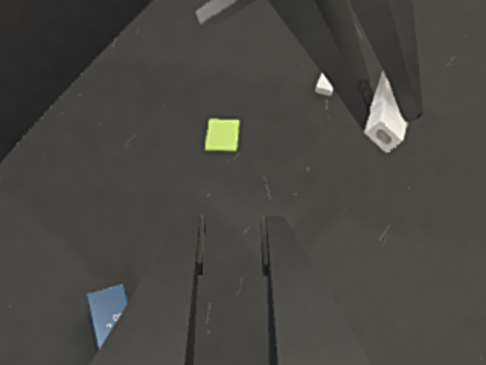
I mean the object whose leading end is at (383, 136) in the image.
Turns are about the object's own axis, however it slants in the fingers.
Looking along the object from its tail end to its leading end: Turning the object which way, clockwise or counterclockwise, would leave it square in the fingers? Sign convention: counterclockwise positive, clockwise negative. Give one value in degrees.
14.2
